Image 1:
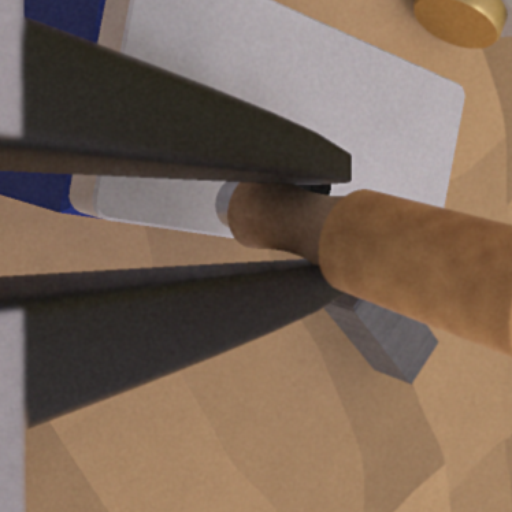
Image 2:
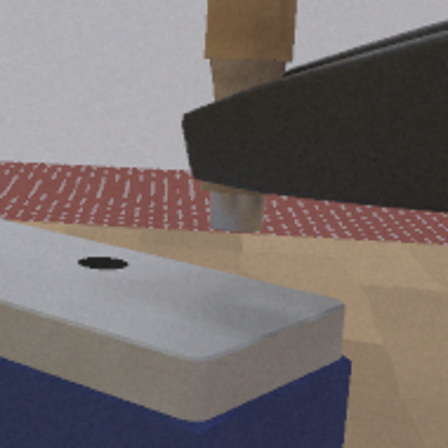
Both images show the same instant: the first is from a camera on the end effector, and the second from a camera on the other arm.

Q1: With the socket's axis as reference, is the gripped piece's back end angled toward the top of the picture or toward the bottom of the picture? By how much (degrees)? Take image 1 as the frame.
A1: Down, 4°

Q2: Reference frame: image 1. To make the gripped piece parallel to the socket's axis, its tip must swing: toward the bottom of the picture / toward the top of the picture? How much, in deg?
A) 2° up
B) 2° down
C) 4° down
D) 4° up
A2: C

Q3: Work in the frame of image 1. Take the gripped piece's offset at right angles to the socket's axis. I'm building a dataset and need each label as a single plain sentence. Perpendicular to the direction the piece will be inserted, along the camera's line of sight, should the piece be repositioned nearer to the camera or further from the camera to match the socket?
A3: It should be repositioned further from the camera.

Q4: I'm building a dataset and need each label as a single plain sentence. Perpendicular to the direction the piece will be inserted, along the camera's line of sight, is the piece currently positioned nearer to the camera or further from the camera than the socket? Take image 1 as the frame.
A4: It is positioned nearer to the camera.

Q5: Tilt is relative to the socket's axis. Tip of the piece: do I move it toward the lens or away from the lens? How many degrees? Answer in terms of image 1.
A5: Away from the lens, 3°
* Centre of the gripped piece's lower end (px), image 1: (237,201)
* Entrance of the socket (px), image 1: (313,186)
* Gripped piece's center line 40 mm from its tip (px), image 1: (446,269)
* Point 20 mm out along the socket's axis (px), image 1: (393,197)
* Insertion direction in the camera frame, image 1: [-0.70, -0.13, 0.70]
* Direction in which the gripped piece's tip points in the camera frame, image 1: [-0.72, -0.21, 0.66]
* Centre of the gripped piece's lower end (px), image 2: (235,228)
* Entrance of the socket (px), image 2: (103,263)
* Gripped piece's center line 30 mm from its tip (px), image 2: (250,31)
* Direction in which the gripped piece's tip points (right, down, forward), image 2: [-0.05, 0.99, 0.14]
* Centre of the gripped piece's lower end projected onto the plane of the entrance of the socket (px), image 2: (231,284)
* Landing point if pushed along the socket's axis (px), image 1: (205,195)
